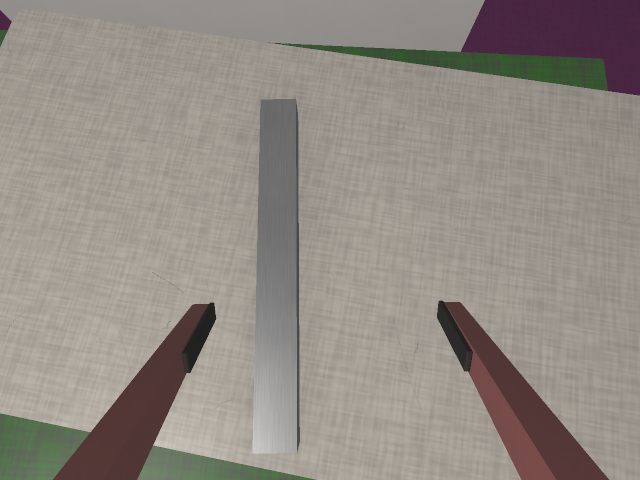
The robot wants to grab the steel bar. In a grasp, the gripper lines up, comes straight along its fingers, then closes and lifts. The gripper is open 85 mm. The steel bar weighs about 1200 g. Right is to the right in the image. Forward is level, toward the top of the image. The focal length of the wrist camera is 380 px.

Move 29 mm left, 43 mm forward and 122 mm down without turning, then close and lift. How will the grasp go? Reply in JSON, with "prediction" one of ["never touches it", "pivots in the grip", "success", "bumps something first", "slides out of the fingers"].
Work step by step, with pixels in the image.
Open fingertips: (227, 260) and (344, 259)
Their height above the table: 4 mm
Way in: clear.
The fingers overlap it by 26 mm from their tips.
Width at the pads: 26 mm
Once gripped, the pads press on it head-on.
Weight: about 1200 g
Center of mass: (278, 259)
The pads can hold that.
Answer: {"prediction": "success"}

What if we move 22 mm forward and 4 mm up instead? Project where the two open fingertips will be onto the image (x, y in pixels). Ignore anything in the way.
(216, 252) and (436, 250)

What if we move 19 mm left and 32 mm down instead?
(194, 314) and (376, 313)

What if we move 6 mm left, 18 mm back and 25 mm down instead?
(215, 356) and (410, 355)

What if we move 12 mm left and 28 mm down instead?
(206, 314) and (392, 313)
